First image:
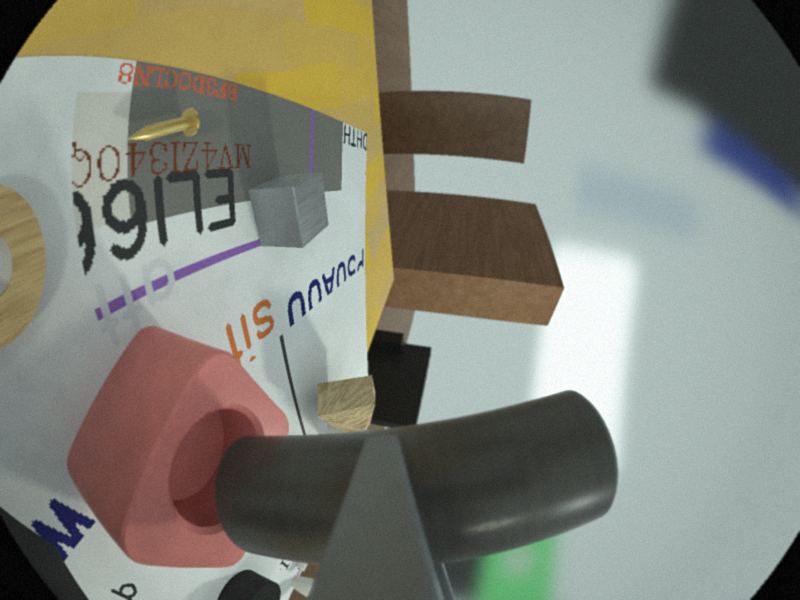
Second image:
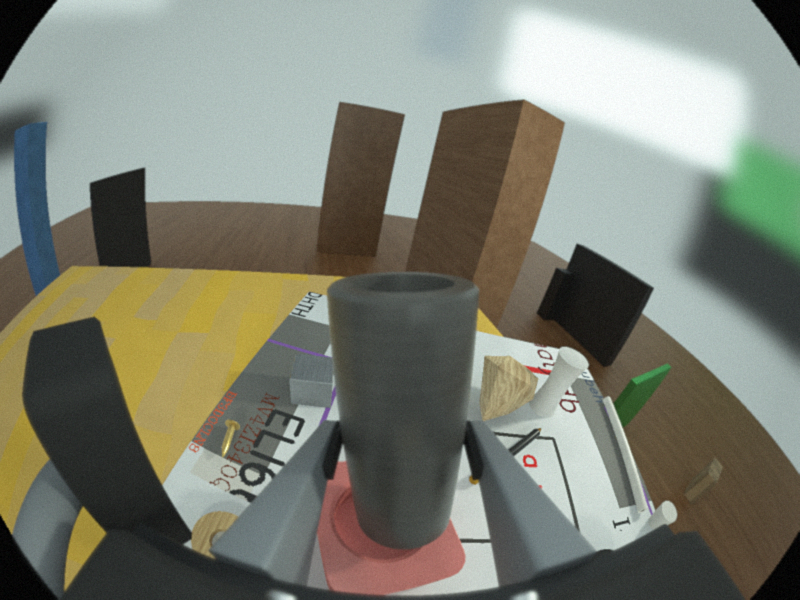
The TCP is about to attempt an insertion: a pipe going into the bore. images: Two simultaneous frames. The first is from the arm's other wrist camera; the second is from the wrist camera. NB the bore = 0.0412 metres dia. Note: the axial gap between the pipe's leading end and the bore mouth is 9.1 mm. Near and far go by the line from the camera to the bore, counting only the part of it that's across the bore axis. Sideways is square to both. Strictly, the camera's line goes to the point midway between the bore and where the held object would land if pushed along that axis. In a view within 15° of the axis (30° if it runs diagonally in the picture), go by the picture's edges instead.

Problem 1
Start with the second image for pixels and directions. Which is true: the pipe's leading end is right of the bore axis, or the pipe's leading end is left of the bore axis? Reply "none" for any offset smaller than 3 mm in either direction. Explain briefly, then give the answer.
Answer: Tip at (403, 511), bore at (381, 516)
Gap along the axis ≈ 9.1 mm
Pushed straight in, it lands at (399, 517)
Its miss has a component of 15.3 px right
Scale that way ≈ 2.28 px/mm
Offset = 15.3 / 2.28 = 6.7 mm
Final answer: right

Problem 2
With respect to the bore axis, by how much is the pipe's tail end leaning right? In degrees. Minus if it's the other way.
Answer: -17

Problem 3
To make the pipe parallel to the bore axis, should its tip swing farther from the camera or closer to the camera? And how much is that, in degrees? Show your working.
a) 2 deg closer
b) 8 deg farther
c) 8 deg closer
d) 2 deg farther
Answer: Tip at (403, 511)
50 mm back along its center line: (403, 422)
If it were straight, that would be at (440, 454)
The difference has a component of 17.9 px farther from the camera
At about 2.64 px/mm, that's 17.9 / 2.64 = 6.8 mm
Its tail end leans asin(6.8 / 50) = 8° that way, so its tip points closer to the camera
Final answer: b

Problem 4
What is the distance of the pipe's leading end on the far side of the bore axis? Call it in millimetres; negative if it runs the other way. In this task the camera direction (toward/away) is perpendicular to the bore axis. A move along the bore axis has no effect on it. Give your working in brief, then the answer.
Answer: The second image: tip at (403, 511), bore at (381, 516)
The first image: tip at (257, 495), bore at (225, 473)
Let g be the gap along the axis, d the offset away from the second image's camera, and s the offset to the right in the second image
s ≈ 6.7 mm
In the second image it looks 5.9 mm out along the axis: 0.34 g + 0.94 d - 0.07 s = 5.9
In the first image it looks 11.7 mm out along the axis: 0.81 g + 0.37 d + 0.46 s = 11.7
Solving: g = 9.0 mm, d = 3.5 mm
Final answer: +3.5

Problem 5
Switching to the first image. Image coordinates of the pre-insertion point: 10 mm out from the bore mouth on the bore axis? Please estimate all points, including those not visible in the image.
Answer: (250, 486)

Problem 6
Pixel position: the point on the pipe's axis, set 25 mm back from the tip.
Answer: (332, 500)

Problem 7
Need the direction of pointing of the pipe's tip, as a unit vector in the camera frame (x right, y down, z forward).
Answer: [-0.98, 0.18, 0.05]

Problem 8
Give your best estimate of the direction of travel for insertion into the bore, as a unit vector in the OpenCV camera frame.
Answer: [-0.98, -0.12, 0.18]

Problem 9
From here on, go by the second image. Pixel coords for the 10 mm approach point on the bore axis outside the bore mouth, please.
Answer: (385, 509)

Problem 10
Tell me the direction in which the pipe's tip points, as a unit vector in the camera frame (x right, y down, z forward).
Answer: [0.00, 0.97, 0.23]

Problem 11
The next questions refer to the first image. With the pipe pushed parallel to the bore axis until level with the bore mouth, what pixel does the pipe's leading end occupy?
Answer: (235, 483)
